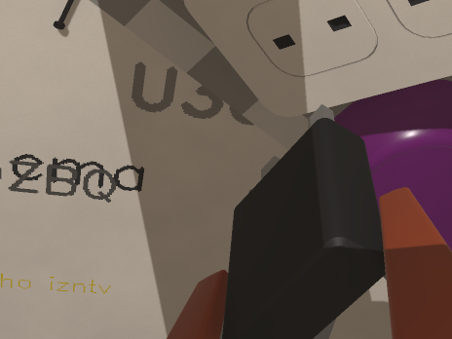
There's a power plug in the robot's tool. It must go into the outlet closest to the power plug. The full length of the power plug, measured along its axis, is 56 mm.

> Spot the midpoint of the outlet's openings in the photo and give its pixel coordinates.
[310, 33]
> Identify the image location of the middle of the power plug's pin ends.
[296, 139]
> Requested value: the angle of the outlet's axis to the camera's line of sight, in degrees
41 degrees
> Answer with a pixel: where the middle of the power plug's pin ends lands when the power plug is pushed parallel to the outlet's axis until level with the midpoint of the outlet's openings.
[326, 52]
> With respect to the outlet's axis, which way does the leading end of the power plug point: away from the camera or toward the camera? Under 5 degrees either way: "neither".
Away
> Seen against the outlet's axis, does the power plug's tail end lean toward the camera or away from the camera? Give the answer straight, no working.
Toward
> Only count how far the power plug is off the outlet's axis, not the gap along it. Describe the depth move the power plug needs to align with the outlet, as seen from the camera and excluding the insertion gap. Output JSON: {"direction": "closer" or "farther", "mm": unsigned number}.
{"direction": "closer", "mm": 6}
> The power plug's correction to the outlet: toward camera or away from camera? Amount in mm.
Toward camera, 6 mm.
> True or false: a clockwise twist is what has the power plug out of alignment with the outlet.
False
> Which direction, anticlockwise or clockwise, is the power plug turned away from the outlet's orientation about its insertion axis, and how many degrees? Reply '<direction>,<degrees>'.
anticlockwise,21
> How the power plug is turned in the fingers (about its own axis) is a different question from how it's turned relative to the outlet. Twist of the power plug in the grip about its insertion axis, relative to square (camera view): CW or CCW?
CCW
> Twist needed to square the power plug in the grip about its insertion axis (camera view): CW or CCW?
CW
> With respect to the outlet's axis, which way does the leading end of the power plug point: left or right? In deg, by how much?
Left, 13 degrees
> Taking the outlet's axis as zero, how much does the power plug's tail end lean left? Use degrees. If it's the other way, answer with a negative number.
-13
